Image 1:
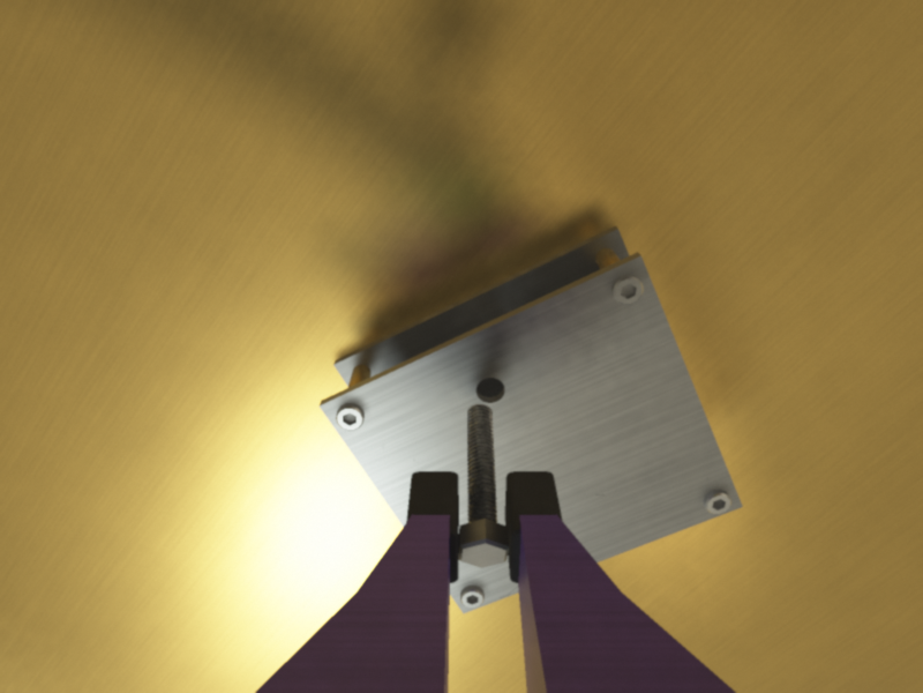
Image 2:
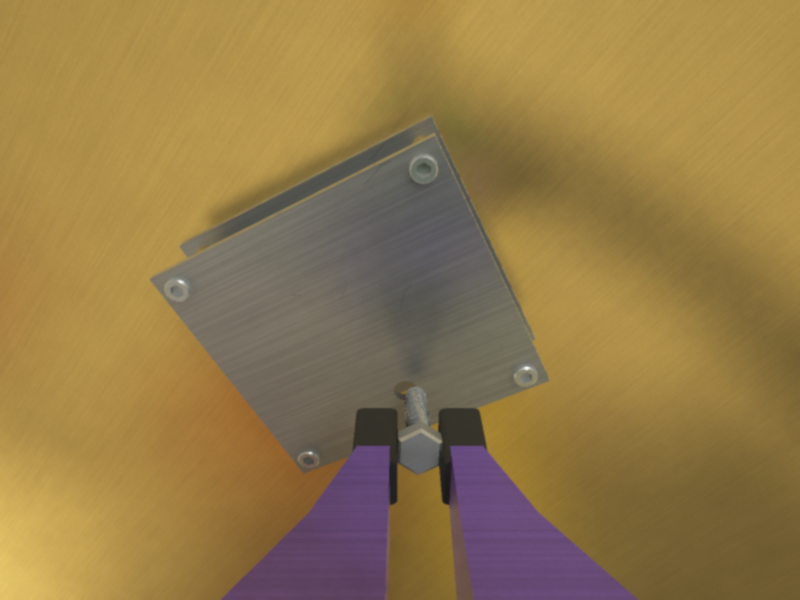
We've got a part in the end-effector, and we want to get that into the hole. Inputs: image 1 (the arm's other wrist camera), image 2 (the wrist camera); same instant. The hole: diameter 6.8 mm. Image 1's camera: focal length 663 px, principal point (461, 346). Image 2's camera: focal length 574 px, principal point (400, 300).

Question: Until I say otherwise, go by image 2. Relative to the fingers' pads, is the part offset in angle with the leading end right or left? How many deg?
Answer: 0°
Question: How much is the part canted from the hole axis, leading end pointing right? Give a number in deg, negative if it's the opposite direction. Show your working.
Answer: Leading end at (415, 396)
30 mm back along its center line: (418, 442)
If it were straight, that would be at (416, 479)
The difference has a component of 2.3 px right
At about 4.43 px/mm, that's 2.3 / 4.43 = 0.5 mm
Its back end leans asin(0.5 / 30) = 1° that way, so its leading end points left
Answer: -1
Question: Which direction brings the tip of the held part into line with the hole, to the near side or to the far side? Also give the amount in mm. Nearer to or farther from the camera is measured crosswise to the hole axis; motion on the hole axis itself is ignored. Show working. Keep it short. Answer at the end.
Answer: Image 2: leading end at (415, 396), hole at (405, 390)
Image 1: leading end at (479, 411), hole at (490, 390)
Let g be the gap along the axis, d the offset away from image 2's camera, and s the offset to the right in image 2
s ≈ 2.7 mm
In image 2 it looks 1.6 mm out along the axis: 0.61 g + 0.79 d - 0.01 s = 1.6
In image 1 it looks 4.6 mm out along the axis: 0.49 g - 0.87 d - 0.09 s = 4.6
Solving: g = 5.7 mm, d = -2.4 mm
Answer: 2.4 mm to the far side
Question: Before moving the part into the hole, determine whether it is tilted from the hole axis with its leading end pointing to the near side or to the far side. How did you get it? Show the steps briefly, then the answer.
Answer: Leading end at (415, 396)
30 mm back along its center line: (418, 442)
If it were straight, that would be at (416, 479)
The difference has a component of 31.8 px to the near side
At about 3.29 px/mm, that's 31.8 / 3.29 = 9.7 mm
Its back end leans asin(9.7 / 30) = 19° that way, so its leading end points to the far side
Answer: Far side
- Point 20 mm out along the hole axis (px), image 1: (495, 437)
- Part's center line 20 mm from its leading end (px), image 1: (481, 485)
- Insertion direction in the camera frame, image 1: [-0.01, -0.43, 0.90]
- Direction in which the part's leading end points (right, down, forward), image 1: [0.00, -0.70, 0.72]
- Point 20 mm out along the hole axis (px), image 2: (405, 439)
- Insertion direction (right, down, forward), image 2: [0.01, -0.48, 0.88]
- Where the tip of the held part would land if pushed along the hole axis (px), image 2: (415, 384)
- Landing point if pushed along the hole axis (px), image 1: (478, 399)
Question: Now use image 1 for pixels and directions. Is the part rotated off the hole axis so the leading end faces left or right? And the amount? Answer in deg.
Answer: 3° right
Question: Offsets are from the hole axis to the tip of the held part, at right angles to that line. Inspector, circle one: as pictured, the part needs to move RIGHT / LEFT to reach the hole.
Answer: Right
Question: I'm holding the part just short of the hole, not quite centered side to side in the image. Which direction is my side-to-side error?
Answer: Leftward.
